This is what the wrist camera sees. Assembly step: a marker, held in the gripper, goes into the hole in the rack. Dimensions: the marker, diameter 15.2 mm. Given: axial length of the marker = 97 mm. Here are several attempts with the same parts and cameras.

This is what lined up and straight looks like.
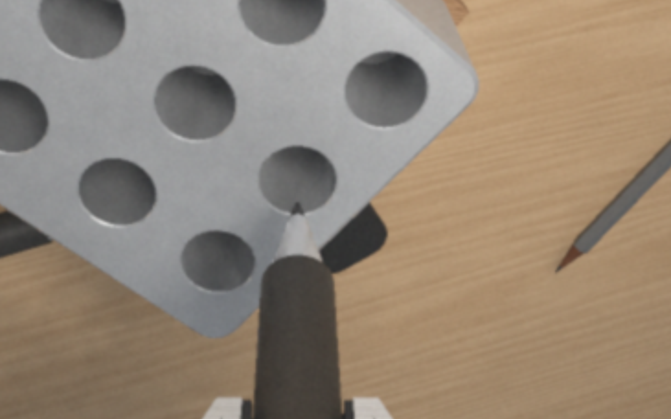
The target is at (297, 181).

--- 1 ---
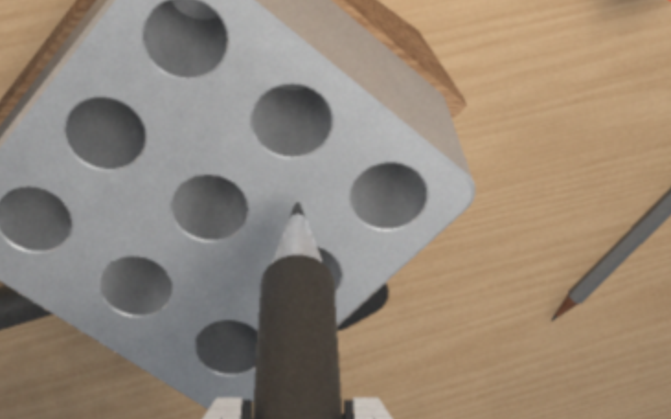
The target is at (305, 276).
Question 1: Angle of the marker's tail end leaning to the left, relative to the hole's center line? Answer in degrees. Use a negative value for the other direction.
0
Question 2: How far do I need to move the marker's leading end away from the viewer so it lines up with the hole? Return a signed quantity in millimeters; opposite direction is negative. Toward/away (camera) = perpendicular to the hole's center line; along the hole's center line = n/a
+28.9
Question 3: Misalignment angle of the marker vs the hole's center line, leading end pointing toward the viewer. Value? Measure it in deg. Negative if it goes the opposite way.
0
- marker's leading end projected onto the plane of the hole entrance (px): (297, 180)

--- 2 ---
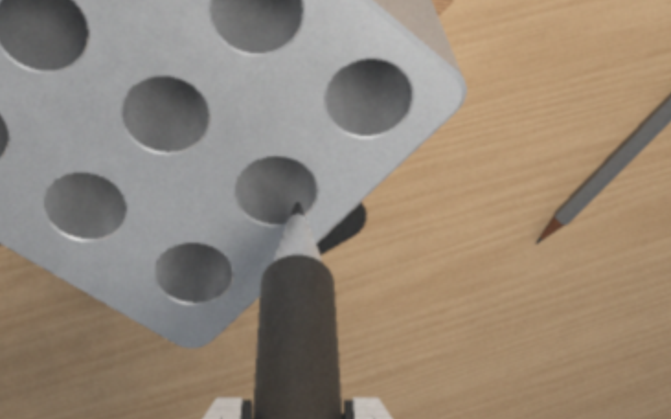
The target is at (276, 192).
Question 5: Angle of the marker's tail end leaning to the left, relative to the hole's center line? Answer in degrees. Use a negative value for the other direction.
+2
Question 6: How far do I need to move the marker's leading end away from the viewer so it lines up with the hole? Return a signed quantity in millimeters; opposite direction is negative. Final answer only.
-3.5
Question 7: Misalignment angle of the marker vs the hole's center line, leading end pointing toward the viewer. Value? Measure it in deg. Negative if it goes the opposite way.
-4
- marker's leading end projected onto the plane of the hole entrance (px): (297, 203)

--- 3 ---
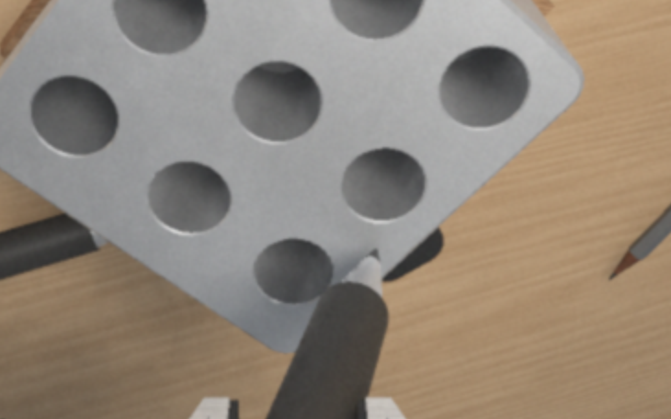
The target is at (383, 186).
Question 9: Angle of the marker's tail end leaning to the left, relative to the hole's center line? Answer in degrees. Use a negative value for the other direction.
+11
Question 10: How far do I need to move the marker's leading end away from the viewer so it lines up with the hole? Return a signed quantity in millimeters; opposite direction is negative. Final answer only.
-17.2
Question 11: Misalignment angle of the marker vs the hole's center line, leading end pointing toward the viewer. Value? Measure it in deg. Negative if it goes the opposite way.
-11
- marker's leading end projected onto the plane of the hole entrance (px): (375, 250)

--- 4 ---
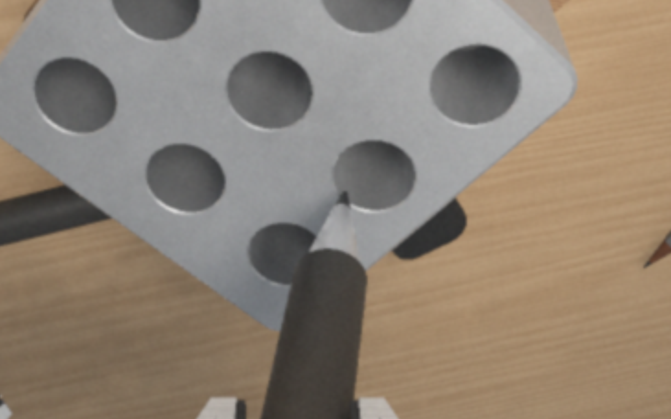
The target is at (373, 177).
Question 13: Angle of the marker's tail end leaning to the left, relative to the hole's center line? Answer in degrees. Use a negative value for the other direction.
+2
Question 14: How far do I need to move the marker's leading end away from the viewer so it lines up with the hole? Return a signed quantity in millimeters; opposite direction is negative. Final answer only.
-3.9
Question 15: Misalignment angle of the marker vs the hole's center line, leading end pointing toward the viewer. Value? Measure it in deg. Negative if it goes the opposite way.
0
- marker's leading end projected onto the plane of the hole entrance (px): (345, 189)

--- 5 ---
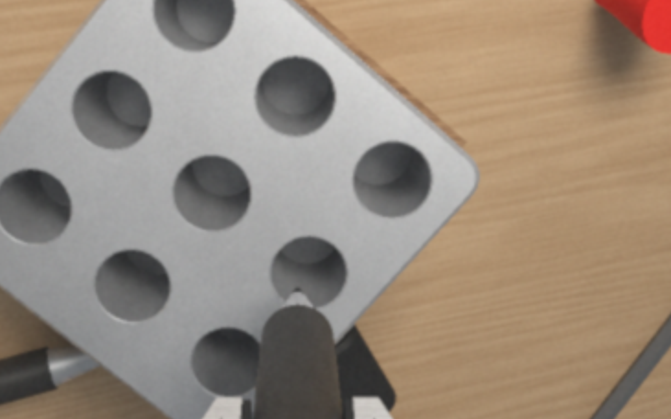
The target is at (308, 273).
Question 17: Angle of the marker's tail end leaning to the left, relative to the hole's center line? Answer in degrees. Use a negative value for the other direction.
0
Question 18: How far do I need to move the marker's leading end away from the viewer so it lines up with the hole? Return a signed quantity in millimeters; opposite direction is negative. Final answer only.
-1.2
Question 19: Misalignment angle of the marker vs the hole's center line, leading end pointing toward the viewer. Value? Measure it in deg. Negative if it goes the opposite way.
0
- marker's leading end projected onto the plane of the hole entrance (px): (297, 278)

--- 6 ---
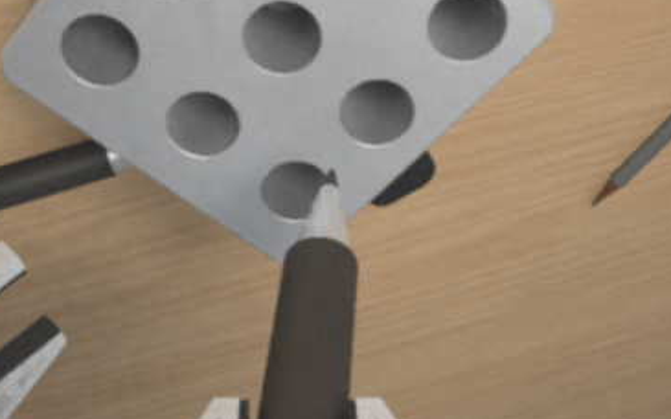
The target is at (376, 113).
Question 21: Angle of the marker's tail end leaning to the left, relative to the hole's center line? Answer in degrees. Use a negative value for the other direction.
+6
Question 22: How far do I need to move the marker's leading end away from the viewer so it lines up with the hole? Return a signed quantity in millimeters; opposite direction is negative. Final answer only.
+1.9
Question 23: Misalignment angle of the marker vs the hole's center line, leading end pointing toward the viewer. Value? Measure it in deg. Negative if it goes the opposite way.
+3
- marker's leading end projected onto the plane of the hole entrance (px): (328, 112)

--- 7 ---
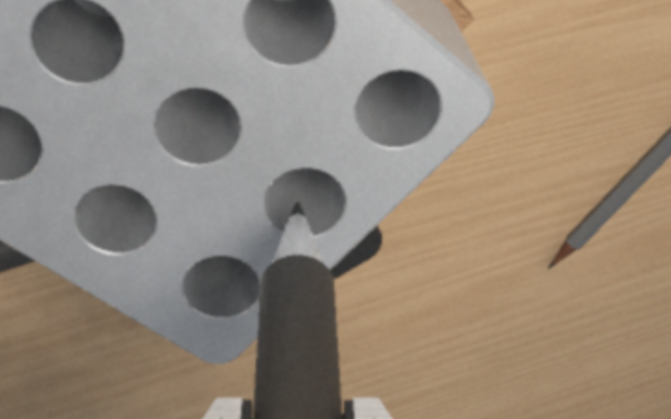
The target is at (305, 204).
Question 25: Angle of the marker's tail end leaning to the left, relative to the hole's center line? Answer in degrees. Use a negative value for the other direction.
+2
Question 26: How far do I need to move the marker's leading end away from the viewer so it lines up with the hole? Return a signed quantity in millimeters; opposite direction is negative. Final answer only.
+0.2
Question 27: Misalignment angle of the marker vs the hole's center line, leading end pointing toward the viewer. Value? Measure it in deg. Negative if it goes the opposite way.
-2
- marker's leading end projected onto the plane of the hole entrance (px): (297, 204)
